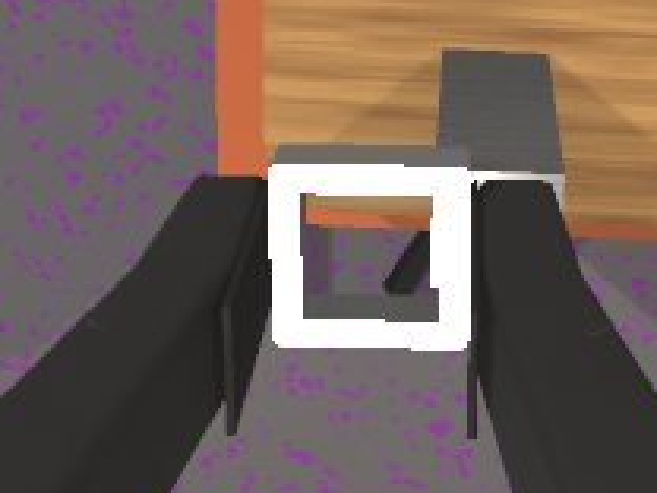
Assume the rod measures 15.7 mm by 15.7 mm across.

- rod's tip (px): (496, 231)
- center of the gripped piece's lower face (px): (374, 234)
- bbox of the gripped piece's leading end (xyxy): [275, 142, 472, 321]
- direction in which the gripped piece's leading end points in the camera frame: [0.00, -0.34, 0.94]
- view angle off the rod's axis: 24°
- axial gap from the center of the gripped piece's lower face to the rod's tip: 1.3 mm
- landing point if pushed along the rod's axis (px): (374, 229)
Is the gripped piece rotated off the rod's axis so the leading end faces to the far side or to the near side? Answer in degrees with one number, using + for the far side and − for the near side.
0
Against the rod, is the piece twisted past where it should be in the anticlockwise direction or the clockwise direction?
anticlockwise
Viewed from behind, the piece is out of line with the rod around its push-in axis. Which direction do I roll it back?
Clockwise
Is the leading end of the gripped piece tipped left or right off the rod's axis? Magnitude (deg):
0°
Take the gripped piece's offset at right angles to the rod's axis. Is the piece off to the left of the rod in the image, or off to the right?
It's off to the left.
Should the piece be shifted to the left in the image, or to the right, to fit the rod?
It should be shifted to the right.
